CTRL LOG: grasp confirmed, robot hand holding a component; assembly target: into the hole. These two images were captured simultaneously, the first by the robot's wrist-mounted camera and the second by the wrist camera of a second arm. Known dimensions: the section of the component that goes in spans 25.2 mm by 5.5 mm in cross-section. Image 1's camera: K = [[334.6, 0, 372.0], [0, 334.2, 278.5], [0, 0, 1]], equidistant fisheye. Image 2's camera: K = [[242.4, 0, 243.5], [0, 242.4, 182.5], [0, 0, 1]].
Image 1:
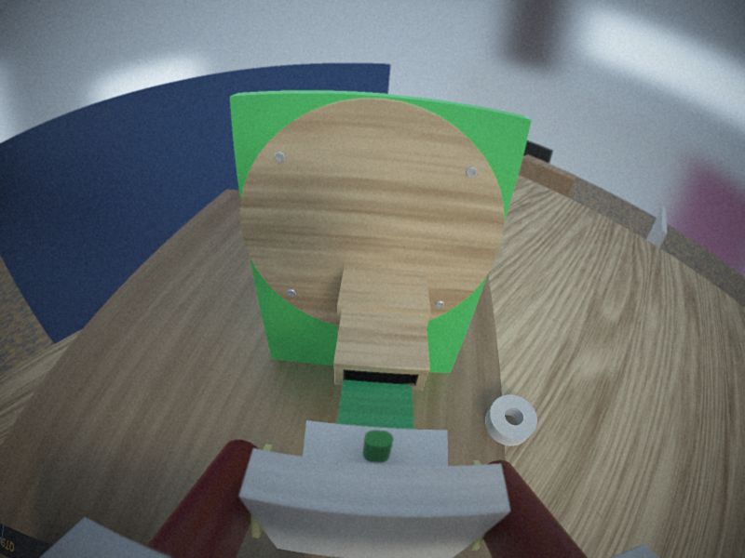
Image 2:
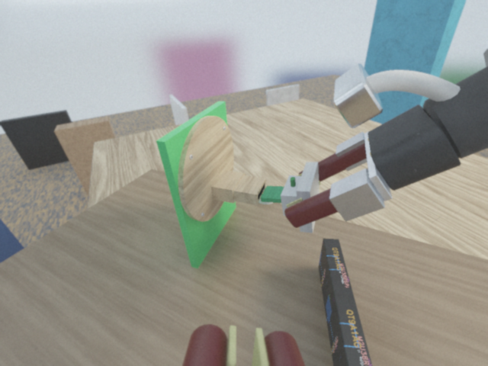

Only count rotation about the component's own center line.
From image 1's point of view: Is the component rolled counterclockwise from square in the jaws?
Yes
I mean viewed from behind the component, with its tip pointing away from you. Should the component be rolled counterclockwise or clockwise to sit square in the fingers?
Clockwise
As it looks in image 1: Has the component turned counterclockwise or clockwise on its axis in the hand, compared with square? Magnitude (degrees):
Counterclockwise, 3°
